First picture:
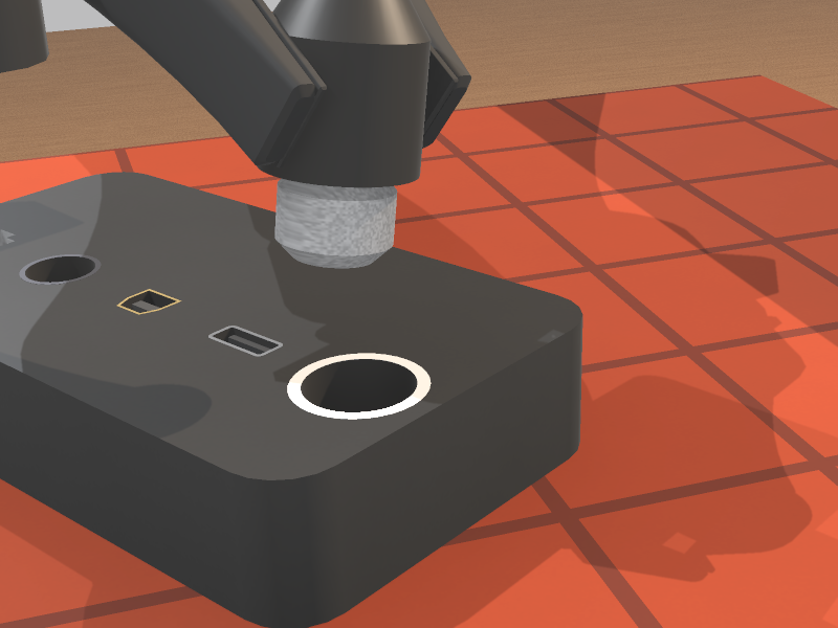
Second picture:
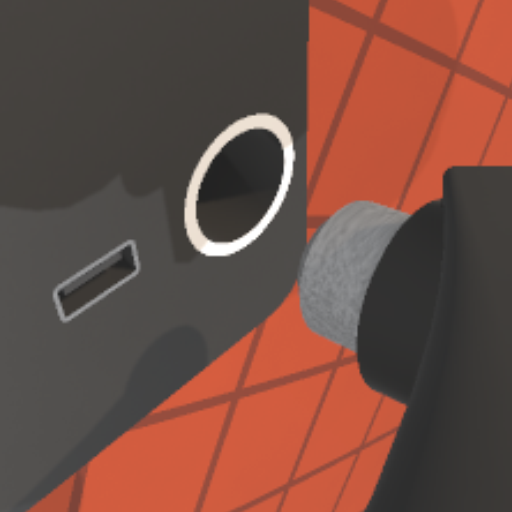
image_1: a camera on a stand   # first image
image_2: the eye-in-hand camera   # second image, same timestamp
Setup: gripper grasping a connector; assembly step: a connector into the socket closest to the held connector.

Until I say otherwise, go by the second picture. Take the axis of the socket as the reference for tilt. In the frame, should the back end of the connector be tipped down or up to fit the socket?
down
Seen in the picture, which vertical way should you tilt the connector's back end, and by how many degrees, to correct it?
Down, 6°
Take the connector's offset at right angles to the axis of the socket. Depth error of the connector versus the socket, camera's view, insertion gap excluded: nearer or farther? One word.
nearer
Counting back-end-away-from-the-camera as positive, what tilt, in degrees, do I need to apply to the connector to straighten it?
6 degrees
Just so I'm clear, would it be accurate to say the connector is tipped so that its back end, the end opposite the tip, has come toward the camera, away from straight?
Yes
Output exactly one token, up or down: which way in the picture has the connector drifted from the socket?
down
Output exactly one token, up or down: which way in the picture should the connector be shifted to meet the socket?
up
